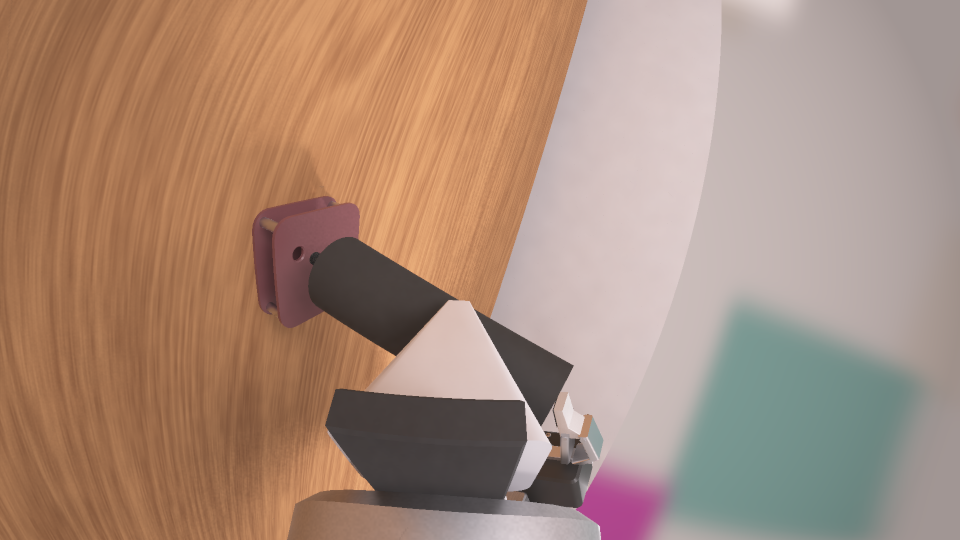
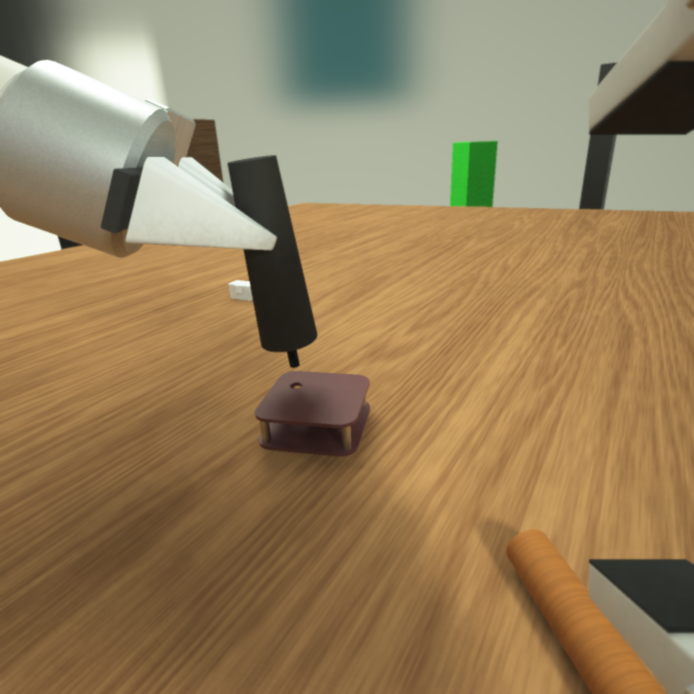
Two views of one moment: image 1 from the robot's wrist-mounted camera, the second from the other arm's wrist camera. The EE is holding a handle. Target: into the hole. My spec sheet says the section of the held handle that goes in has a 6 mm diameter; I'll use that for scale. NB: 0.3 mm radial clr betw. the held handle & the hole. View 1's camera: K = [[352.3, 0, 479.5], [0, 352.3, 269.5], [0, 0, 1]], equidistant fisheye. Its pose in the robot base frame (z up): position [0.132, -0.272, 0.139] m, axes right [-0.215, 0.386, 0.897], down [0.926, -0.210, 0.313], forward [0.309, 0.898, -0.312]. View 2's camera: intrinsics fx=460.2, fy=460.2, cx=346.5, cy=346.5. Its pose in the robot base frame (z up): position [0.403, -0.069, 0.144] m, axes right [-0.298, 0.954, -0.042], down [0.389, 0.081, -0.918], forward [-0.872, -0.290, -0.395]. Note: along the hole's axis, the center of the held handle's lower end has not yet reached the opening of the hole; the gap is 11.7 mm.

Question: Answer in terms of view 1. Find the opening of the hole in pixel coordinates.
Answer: (298, 254)
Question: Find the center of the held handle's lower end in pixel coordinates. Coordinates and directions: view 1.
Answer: (314, 257)
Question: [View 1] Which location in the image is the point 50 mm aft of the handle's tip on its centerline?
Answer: (400, 311)
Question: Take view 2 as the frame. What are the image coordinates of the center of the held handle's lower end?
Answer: (294, 365)
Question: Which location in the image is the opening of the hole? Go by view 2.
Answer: (296, 385)
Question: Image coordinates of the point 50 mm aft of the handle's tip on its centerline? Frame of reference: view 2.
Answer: (277, 282)
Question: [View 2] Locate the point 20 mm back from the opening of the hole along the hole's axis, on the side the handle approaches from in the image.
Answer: (293, 353)
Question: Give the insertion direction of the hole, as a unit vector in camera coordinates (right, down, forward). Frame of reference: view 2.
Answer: [0.04, 0.92, 0.39]
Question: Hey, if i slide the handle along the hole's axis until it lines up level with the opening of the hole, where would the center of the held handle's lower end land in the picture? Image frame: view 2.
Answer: (296, 383)
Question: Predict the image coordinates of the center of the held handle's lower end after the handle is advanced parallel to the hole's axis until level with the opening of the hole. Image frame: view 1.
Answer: (298, 250)
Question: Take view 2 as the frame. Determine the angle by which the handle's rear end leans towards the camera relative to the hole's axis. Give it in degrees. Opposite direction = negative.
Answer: 3
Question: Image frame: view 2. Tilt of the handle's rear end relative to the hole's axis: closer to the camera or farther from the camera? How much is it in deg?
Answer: Closer, 3°
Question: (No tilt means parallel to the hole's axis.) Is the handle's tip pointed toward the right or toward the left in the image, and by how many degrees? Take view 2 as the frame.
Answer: Toward the right, 6°
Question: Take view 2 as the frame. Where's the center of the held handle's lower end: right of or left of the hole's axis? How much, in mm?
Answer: Right, 0.3 mm
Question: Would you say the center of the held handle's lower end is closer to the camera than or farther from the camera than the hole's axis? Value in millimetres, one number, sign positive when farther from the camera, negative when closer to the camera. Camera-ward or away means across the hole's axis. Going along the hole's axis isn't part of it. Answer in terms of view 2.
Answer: 2.1
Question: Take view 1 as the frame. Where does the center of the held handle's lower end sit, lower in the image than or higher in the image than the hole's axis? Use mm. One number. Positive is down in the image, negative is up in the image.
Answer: -1.5
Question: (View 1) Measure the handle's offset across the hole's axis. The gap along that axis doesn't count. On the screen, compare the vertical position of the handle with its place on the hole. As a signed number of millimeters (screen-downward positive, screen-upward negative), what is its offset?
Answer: -1.5 mm
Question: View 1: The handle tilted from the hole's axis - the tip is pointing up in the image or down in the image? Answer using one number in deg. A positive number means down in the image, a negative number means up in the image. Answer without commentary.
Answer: -6
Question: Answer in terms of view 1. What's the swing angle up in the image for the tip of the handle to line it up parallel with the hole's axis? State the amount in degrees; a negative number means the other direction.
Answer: -6
